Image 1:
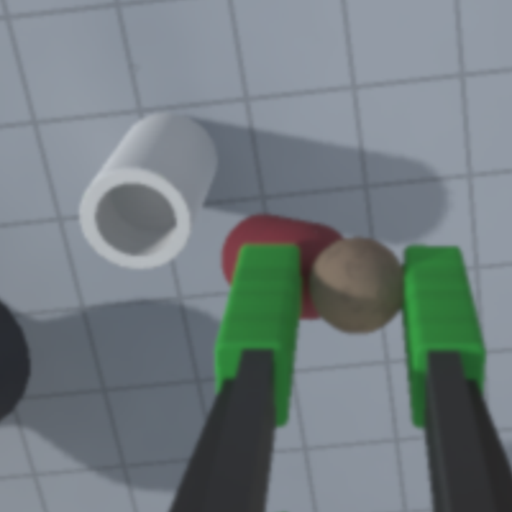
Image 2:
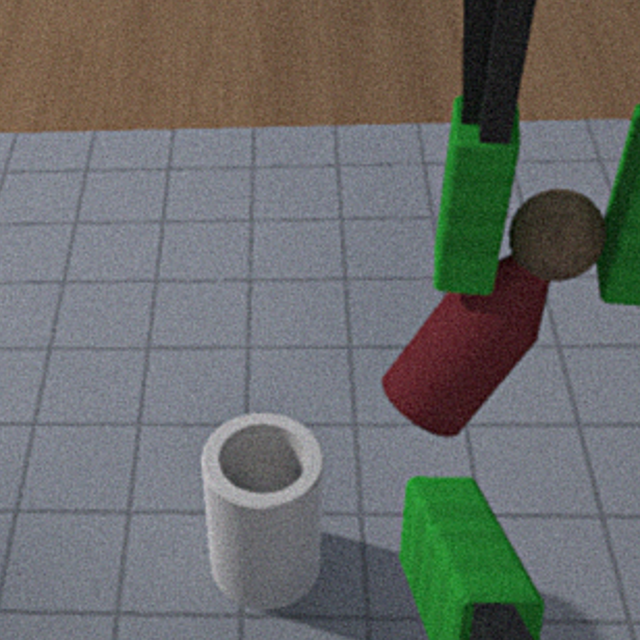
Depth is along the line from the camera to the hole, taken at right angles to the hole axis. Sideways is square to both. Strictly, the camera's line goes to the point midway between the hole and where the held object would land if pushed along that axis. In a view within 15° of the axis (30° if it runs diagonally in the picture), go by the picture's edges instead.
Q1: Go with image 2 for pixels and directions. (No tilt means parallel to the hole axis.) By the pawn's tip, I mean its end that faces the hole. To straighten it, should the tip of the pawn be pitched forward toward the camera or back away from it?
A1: The tip should be pitched back away from the camera.
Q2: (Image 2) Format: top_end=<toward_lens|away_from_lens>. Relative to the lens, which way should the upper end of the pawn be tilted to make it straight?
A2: top_end=toward_lens
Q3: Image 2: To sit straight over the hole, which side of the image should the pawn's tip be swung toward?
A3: Right
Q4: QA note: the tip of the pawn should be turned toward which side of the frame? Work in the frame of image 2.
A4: Right
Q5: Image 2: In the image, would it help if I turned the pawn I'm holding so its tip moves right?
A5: Yes
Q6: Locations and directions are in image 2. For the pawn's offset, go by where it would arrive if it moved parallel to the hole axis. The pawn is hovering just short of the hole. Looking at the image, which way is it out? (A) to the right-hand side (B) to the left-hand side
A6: A
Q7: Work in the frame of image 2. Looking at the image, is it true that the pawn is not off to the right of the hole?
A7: No
